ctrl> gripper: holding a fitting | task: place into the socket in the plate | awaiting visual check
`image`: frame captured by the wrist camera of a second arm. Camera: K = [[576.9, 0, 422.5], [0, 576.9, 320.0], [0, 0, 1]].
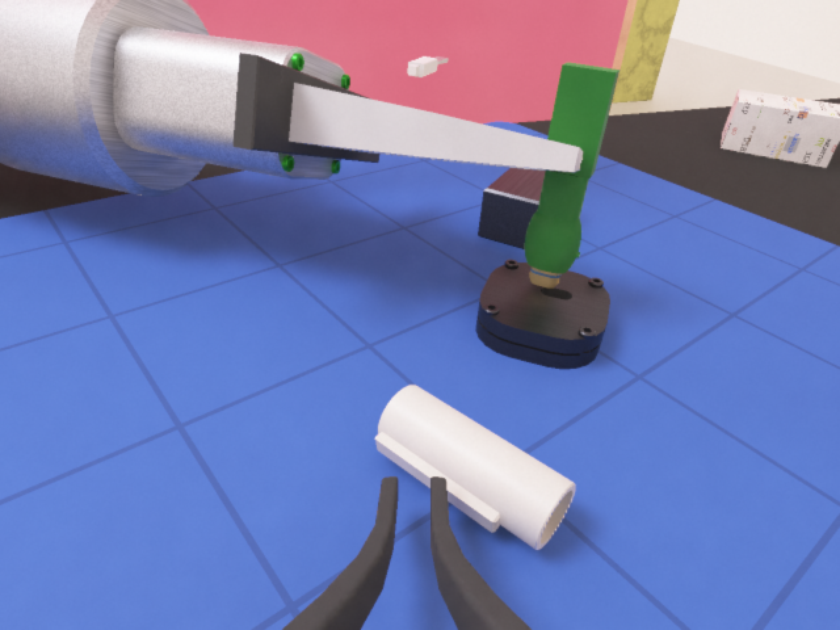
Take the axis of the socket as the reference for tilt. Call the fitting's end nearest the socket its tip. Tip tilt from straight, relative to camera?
4° toward the camera.

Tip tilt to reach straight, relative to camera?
4° away from the camera.

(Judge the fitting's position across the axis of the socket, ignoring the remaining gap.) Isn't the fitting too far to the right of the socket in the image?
No

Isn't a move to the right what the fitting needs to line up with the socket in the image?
Yes

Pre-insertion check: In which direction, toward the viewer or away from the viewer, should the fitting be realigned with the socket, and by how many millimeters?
Toward the viewer, 1.7 mm

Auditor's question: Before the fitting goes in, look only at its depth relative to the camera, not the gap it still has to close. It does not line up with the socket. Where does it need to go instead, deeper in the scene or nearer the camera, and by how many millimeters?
Nearer the camera, 1.7 mm

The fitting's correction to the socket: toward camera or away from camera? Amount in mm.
Toward camera, 1.7 mm.
